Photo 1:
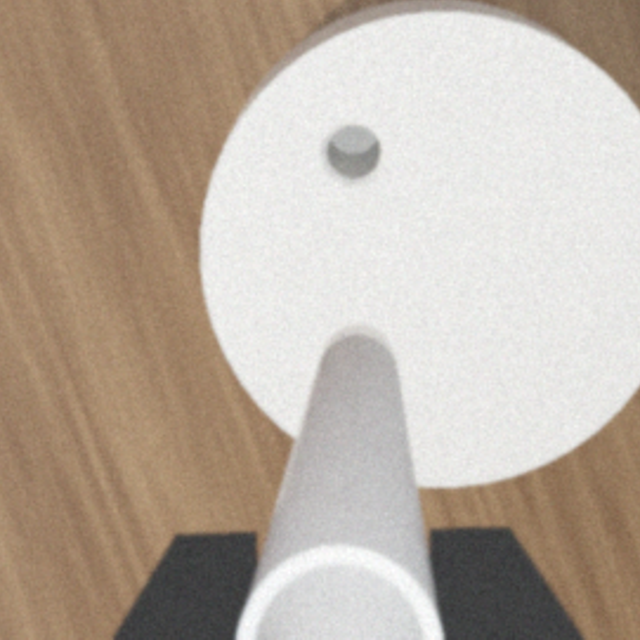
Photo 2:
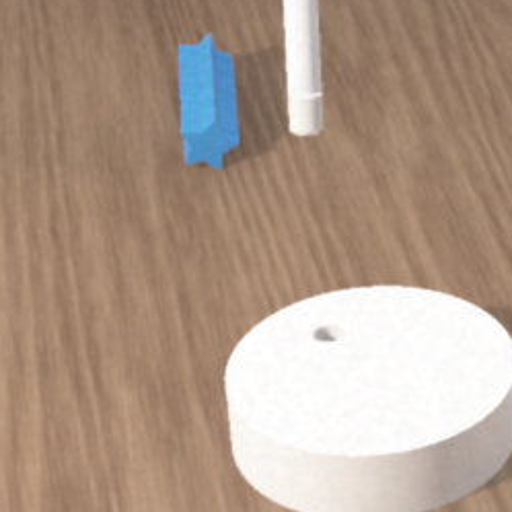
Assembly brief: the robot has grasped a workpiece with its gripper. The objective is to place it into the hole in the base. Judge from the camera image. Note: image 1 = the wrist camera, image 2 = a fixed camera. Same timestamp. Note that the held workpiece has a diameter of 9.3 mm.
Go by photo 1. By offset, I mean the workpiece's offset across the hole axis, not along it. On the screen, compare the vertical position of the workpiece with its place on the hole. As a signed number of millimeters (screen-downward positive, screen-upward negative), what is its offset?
+8.6 mm

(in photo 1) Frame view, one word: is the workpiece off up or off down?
down

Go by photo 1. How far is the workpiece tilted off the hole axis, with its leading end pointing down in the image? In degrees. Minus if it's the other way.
14

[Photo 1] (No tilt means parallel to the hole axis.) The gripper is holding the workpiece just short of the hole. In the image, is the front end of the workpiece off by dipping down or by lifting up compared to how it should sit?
down

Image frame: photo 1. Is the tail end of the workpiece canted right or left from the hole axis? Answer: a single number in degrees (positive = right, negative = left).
-1

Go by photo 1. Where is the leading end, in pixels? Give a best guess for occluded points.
(358, 363)

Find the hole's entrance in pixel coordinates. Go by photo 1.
(354, 153)

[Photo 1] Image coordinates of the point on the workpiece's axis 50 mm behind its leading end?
(353, 445)

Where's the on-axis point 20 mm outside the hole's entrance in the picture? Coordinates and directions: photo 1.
(355, 181)

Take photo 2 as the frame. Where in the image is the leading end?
(306, 132)

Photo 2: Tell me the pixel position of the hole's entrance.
(329, 330)

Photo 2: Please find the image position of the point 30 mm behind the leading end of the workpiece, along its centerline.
(302, 28)

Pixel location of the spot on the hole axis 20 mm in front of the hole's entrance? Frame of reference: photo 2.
(324, 274)

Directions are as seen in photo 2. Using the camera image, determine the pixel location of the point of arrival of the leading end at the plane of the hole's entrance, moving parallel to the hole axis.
(324, 347)

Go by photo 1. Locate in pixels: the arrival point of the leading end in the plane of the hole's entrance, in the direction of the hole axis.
(354, 201)

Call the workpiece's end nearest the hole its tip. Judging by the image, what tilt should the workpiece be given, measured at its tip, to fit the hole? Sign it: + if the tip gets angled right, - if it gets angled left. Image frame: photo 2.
2°

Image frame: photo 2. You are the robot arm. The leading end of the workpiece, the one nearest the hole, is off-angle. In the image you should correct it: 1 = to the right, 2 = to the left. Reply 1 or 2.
1

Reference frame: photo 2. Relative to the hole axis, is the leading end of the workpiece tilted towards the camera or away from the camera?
towards

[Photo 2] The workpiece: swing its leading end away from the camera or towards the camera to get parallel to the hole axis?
away
